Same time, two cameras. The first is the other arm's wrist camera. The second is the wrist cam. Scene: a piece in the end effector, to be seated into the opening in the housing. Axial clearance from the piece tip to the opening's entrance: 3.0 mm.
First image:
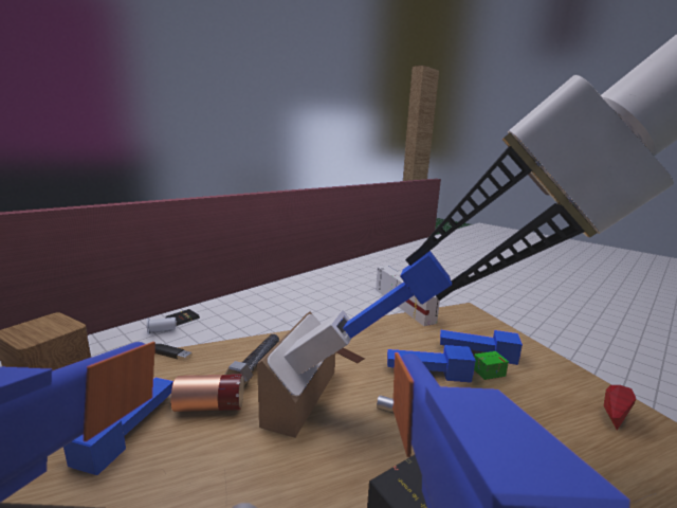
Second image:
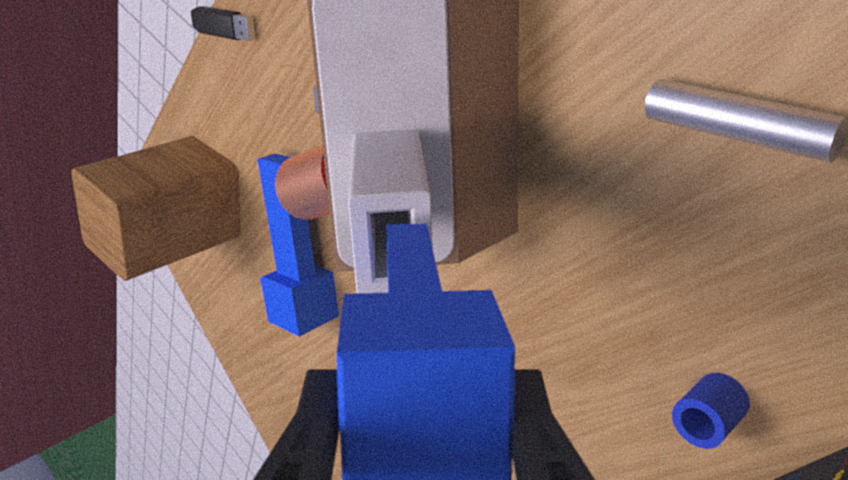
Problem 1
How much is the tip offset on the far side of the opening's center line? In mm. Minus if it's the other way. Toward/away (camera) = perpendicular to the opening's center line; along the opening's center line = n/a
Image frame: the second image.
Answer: +3
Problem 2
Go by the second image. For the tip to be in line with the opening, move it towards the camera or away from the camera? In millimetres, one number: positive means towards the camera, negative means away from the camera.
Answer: +3
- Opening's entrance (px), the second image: [392, 246]
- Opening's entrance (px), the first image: [345, 326]
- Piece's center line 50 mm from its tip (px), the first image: [394, 298]
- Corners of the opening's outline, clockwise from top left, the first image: [344, 316], [352, 326], [345, 336], [337, 326]
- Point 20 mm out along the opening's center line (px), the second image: [394, 278]
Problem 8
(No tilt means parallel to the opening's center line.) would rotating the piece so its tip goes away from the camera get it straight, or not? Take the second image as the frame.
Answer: no
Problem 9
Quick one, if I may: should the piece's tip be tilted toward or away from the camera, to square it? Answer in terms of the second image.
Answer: Toward
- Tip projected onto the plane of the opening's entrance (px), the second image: [406, 254]
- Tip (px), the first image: [349, 329]
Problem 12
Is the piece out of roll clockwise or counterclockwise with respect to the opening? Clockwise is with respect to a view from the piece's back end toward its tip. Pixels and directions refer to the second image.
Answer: Clockwise
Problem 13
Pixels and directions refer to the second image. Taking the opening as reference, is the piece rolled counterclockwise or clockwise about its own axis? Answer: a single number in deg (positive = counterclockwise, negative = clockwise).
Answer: -2.8
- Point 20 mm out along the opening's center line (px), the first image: [361, 315]
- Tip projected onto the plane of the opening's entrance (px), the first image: [346, 331]
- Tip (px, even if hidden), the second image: [407, 258]
